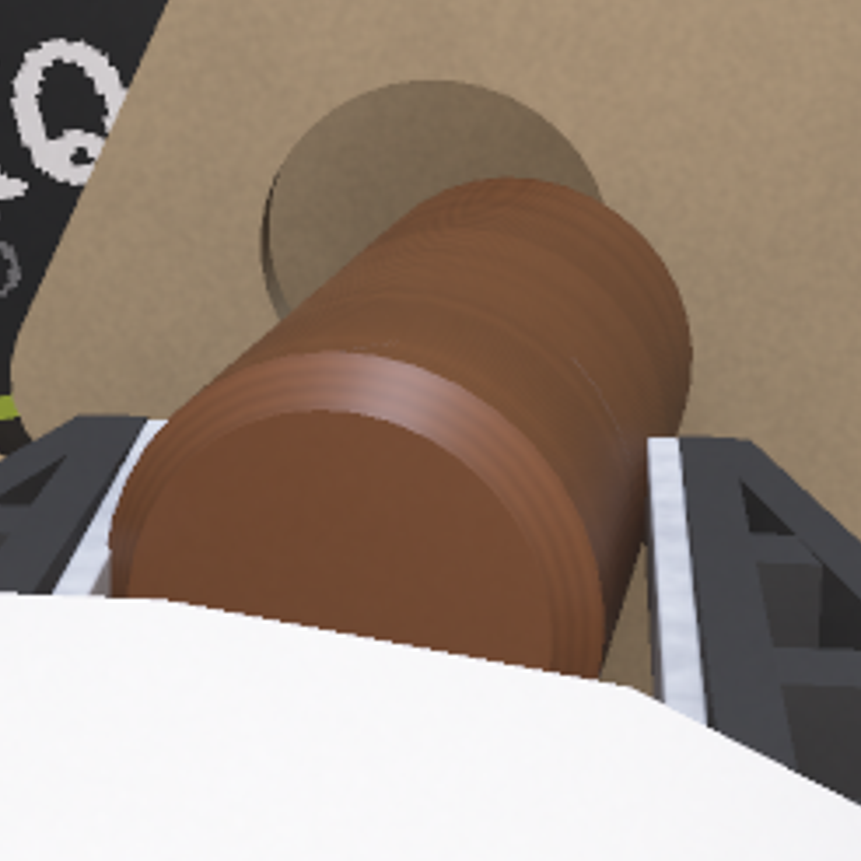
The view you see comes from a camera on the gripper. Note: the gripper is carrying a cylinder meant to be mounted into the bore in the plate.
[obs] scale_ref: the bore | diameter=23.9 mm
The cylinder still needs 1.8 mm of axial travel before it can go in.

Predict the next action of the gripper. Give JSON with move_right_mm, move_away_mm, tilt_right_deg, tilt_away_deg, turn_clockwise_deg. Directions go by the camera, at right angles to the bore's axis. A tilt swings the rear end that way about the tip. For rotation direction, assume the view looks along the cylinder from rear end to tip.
{"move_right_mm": -6.8, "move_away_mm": -4.7, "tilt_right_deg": 9, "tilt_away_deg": 4, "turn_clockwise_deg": 0}
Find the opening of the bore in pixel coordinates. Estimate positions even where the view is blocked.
(435, 250)
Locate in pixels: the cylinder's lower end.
(521, 343)
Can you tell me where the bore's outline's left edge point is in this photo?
(262, 221)
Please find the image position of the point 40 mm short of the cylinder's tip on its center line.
(367, 575)
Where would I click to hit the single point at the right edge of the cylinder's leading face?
(662, 374)
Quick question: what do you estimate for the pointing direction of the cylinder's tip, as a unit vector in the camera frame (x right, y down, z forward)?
[0.19, -0.08, 0.98]
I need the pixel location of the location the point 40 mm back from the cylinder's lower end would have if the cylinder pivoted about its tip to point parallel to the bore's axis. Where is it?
(490, 664)
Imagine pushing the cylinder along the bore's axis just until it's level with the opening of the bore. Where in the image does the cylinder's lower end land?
(522, 332)
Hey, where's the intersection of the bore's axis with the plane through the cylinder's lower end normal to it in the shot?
(433, 260)
